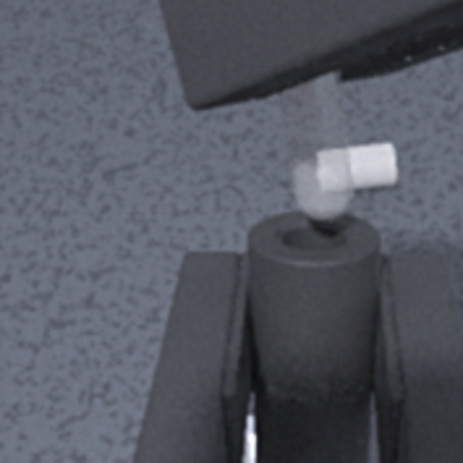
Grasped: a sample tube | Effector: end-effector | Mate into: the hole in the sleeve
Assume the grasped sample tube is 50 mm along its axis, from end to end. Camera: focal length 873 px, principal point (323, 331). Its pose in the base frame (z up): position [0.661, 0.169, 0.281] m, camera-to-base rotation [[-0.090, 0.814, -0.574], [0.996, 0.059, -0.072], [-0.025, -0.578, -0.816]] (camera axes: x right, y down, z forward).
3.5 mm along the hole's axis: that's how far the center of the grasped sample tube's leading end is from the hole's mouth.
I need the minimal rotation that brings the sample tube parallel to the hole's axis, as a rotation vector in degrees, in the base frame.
[-6, -8, -3]

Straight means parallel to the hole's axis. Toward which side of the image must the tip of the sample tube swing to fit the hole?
Left

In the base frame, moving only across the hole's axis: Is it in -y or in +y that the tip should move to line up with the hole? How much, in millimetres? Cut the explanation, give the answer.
2.1 mm -y

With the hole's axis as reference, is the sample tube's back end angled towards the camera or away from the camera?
towards

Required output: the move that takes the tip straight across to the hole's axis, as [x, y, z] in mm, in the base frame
[-1.0, -2.1, -0.5]

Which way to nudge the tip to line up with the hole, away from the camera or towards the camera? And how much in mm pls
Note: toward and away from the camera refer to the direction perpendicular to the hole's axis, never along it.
1.3 mm away
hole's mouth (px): (314, 234)
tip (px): (327, 216)
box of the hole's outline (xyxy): [281, 221, 347, 248]
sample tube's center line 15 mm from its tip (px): (315, 124)
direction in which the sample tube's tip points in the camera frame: [0.12, 0.78, 0.61]
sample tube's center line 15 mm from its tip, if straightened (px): (329, 119)
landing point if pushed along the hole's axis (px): (326, 238)
